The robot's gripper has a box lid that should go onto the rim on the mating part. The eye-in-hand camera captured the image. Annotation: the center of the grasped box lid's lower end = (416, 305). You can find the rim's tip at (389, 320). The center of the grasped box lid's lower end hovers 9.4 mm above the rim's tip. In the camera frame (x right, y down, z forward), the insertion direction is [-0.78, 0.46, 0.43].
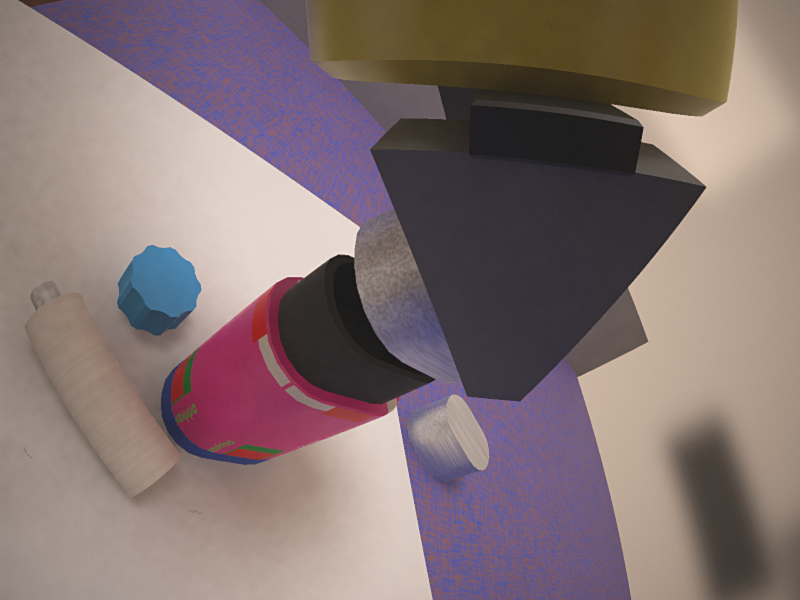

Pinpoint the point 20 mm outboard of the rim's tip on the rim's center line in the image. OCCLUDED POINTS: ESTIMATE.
(448, 286)
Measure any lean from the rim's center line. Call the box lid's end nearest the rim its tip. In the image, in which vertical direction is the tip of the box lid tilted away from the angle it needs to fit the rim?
Up
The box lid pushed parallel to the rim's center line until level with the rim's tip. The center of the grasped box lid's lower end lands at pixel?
(390, 320)
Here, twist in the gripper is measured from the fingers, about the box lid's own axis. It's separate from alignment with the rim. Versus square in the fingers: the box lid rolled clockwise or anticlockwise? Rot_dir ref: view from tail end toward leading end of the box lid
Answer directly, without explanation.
Anticlockwise
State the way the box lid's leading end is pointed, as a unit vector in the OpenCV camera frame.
[-0.84, 0.31, 0.44]
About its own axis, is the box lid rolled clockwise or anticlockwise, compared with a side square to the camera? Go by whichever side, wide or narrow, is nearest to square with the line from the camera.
Clockwise
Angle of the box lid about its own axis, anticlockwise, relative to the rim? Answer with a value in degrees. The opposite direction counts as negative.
0
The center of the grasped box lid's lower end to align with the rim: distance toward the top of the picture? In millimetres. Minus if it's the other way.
+0.1
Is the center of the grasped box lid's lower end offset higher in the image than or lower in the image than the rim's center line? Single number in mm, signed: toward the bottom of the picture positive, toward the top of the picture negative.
+0.1
